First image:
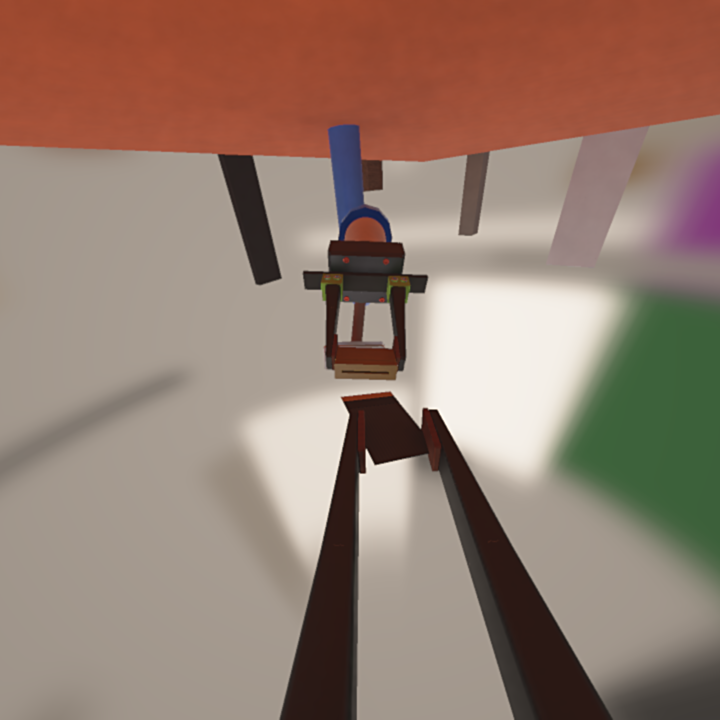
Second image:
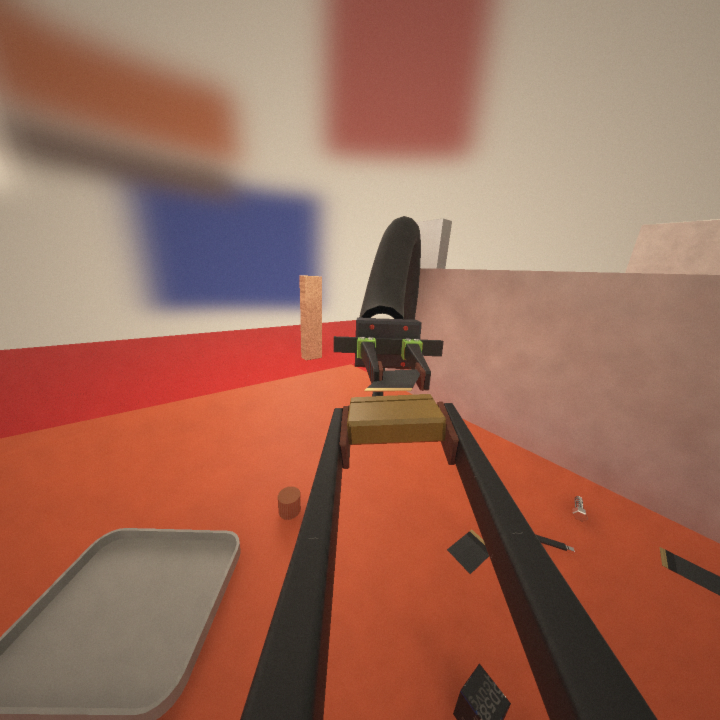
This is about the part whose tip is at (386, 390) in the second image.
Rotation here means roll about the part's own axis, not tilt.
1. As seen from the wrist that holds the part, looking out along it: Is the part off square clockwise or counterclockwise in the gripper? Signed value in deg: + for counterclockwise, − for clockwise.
-11
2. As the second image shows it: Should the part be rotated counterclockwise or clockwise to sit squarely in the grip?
clockwise
